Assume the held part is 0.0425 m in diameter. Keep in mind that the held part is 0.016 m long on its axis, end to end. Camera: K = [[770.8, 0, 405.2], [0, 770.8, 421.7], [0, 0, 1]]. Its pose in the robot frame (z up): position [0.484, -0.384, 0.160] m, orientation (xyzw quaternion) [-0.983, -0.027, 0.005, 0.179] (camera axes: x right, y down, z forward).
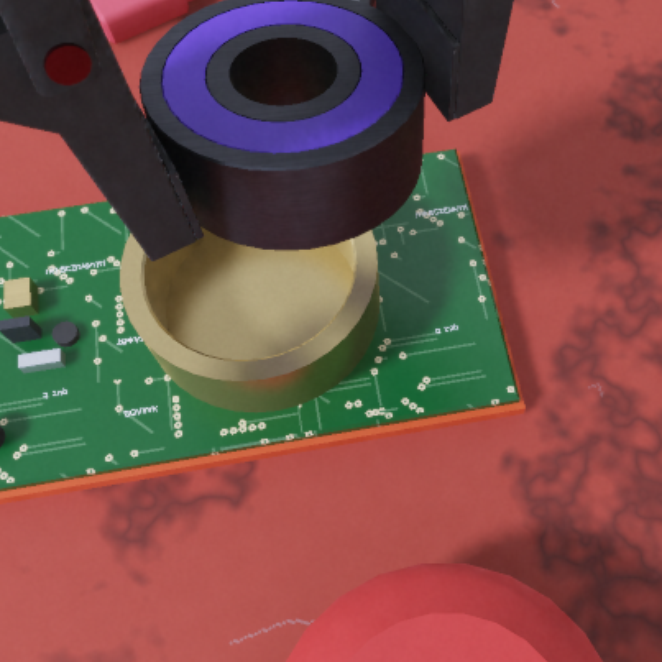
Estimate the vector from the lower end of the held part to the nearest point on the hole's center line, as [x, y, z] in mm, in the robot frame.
[-13.8, -1.1, 0.0]

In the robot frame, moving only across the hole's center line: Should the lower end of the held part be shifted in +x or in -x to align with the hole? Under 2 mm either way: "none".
-x

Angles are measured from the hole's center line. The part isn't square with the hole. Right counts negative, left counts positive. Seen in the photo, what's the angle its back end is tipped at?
-3°

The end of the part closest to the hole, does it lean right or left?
It leans left.

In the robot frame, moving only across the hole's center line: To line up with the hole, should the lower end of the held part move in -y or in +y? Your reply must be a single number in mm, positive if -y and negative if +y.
1.1

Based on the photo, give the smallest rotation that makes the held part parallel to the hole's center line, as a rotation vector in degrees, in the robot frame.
[10, 0, 0]

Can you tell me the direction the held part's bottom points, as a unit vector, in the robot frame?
[0.00, -0.17, -0.99]

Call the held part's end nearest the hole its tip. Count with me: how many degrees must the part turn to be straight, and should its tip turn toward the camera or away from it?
9 degrees, away from the camera.

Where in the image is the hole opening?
(249, 263)

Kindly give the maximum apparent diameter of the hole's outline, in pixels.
212

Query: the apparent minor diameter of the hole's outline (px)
179

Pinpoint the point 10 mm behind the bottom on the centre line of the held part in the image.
(288, 103)

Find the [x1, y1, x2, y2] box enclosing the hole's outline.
[143, 177, 354, 358]

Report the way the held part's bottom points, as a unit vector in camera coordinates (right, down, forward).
[-0.01, 0.51, 0.86]

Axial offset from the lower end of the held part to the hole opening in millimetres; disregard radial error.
32.4 mm

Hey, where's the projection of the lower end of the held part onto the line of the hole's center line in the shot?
(212, 157)

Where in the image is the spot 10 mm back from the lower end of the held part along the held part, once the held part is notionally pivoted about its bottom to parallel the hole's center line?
(286, 111)

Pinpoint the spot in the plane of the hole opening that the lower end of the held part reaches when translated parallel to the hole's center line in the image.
(316, 261)
